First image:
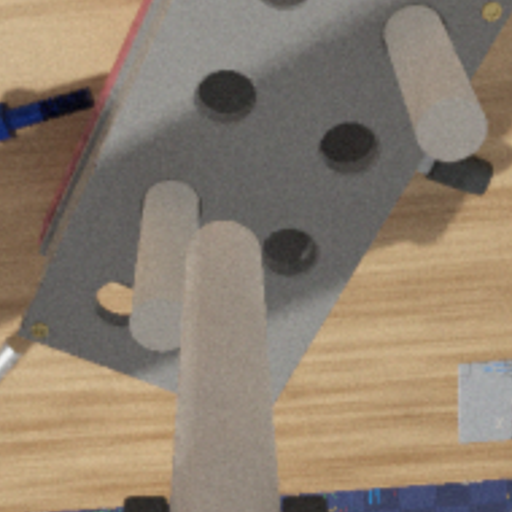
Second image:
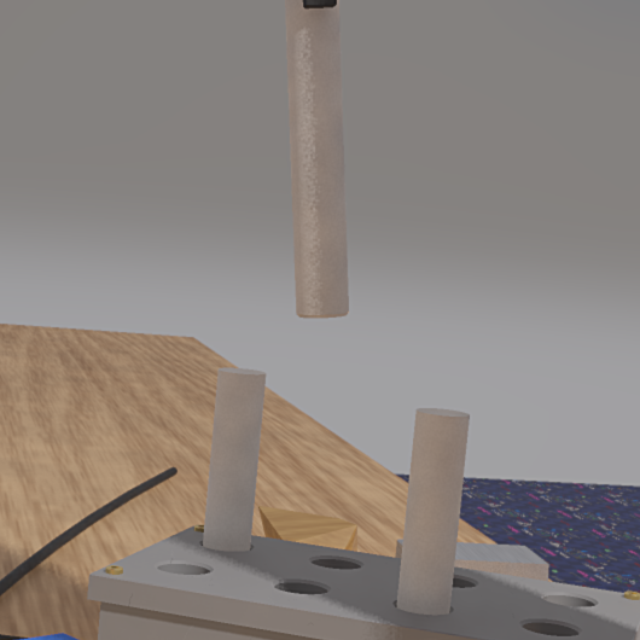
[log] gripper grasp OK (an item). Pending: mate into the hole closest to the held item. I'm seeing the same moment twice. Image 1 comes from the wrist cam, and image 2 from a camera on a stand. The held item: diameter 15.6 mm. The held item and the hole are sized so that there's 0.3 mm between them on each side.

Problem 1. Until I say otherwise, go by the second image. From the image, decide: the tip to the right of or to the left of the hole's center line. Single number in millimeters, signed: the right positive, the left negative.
-1.2
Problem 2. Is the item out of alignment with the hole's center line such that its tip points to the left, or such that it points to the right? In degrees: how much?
7 degrees right
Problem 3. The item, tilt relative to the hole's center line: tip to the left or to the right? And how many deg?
7 degrees right
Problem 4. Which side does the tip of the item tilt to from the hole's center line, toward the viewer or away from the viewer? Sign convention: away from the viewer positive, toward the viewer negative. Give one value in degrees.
1
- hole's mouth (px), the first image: (226, 98)
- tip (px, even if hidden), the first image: (223, 252)
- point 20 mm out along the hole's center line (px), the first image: (226, 130)
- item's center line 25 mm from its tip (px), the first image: (223, 307)
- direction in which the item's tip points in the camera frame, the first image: [0.00, -0.34, 0.94]
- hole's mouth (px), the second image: (301, 586)
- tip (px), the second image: (322, 316)
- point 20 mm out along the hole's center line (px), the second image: (307, 520)
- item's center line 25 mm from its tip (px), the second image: (319, 230)
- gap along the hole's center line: 81.4 mm
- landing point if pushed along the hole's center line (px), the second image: (297, 586)
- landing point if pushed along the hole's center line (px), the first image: (223, 94)
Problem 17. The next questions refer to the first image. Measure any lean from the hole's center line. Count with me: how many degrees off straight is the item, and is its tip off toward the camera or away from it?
7 degrees, away from the camera.
